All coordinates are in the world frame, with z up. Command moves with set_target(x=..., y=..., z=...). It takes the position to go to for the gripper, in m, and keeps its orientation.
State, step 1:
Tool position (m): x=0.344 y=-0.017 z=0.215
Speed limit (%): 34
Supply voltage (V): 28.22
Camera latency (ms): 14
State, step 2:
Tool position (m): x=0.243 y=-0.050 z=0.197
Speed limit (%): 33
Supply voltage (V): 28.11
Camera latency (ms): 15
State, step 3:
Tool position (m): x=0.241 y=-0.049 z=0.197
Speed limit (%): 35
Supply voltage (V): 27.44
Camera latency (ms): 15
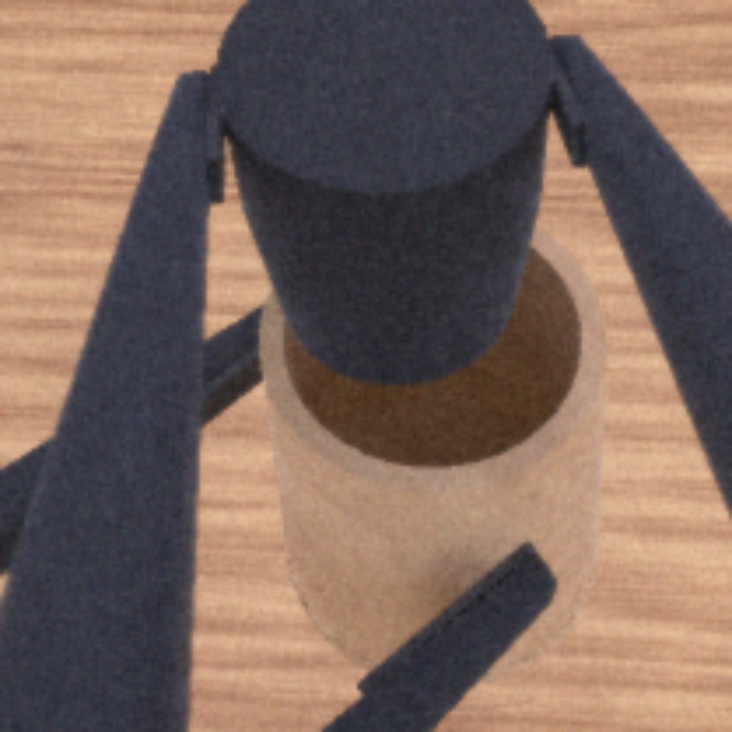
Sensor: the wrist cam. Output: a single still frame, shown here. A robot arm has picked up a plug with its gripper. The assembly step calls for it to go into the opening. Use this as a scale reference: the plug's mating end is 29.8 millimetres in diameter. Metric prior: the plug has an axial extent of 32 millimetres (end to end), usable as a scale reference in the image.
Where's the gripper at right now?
x=0.241 y=-0.049 z=0.197
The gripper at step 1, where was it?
x=0.344 y=-0.017 z=0.215
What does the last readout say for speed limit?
35%
